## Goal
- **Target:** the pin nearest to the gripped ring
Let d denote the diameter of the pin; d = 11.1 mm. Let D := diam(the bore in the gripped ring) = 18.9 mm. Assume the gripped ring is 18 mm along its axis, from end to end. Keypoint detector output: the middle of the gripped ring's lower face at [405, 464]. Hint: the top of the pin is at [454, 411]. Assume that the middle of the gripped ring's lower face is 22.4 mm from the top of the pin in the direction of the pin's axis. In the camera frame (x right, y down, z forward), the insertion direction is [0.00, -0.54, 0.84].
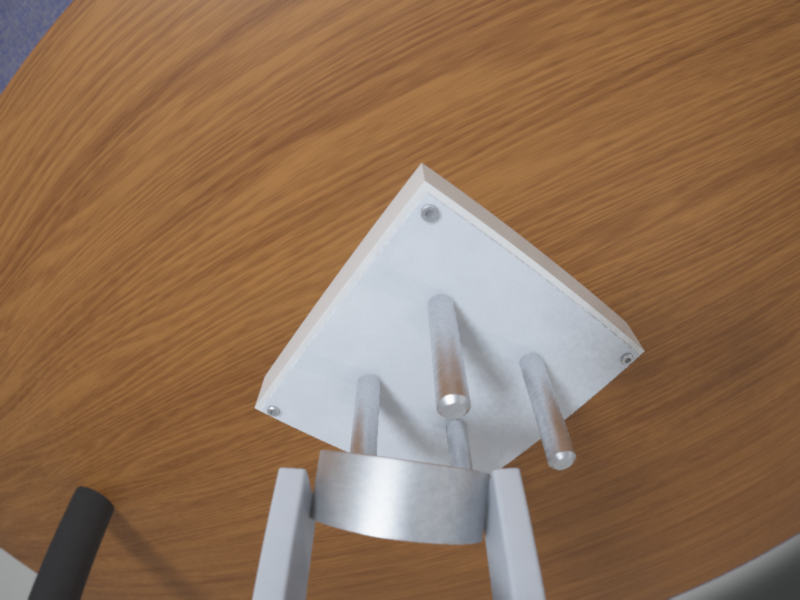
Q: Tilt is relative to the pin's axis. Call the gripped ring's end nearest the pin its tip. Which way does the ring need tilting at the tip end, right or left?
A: Left

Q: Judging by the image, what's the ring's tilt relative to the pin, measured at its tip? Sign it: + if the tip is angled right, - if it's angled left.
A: 11.2°

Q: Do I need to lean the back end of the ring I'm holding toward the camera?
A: Yes.

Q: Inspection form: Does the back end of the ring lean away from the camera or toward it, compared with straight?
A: The back end leans 33.2° away from the camera.

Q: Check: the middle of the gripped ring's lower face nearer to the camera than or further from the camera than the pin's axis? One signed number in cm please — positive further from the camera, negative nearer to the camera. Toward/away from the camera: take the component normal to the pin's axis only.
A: -0.37

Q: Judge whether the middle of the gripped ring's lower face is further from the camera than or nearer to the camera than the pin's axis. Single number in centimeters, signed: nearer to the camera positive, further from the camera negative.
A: 0.37

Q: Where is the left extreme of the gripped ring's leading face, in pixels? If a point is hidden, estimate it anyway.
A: [323, 451]

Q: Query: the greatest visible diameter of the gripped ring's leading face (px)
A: 171 px

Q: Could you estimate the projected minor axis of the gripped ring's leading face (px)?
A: 9 px

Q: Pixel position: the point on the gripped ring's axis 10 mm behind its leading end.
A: [399, 500]

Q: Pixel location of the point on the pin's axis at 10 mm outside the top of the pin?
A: [457, 435]

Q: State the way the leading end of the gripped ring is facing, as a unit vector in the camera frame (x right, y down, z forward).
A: [0.14, -0.91, 0.39]

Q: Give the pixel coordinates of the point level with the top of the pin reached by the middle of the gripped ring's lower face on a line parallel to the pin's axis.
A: [404, 406]

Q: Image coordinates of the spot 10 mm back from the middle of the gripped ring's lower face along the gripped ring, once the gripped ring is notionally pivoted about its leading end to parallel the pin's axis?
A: [405, 495]
